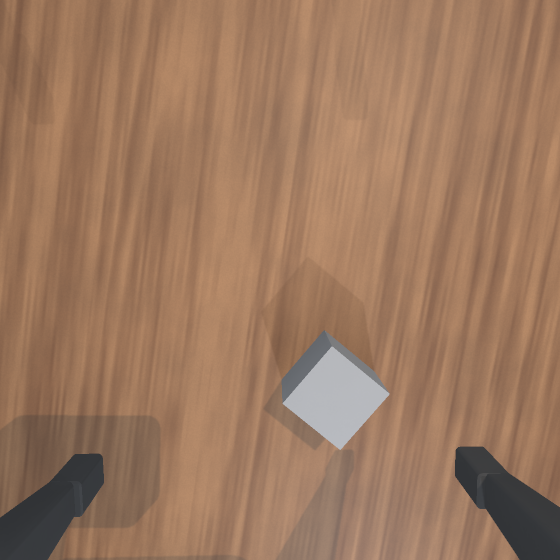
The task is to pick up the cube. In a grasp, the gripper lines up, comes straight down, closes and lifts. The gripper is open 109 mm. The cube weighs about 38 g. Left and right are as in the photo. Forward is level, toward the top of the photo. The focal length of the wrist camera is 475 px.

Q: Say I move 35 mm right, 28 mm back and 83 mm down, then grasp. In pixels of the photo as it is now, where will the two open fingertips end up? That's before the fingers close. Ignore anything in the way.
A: (238, 437) and (459, 432)

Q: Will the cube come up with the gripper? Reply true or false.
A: false

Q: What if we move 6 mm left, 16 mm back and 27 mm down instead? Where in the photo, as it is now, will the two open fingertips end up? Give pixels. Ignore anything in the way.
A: (114, 473) and (408, 467)

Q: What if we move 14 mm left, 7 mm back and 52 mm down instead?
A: (117, 423) and (375, 418)

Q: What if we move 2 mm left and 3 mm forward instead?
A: (96, 459) and (447, 452)

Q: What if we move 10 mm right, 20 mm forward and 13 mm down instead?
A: (146, 391) and (473, 385)

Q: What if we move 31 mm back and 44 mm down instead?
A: (145, 486) and (411, 481)

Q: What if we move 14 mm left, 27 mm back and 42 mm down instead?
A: (110, 479) and (379, 474)

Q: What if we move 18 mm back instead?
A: (106, 524) and (452, 517)
